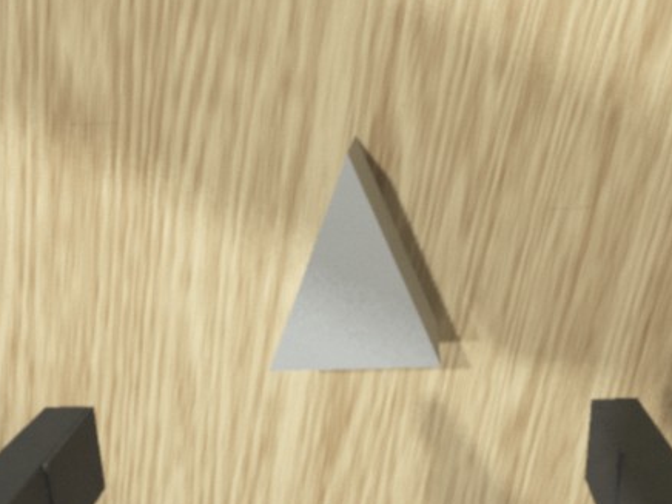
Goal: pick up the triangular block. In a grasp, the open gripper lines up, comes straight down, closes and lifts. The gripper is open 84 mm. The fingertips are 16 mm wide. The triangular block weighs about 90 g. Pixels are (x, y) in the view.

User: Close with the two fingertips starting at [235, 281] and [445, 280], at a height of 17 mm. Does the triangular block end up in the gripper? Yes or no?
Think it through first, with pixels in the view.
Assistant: Way in: clear.
The fingers overlap it by 19 mm from their tips.
Width at the pads: 50 mm
Once gripped, the pads press on it about 20° from head-on.
Weight: about 90 g
Center of mass: [356, 281], 1 mm horizontally from the middle of where it's gripped
The pads can hold that.
Answer: Yes
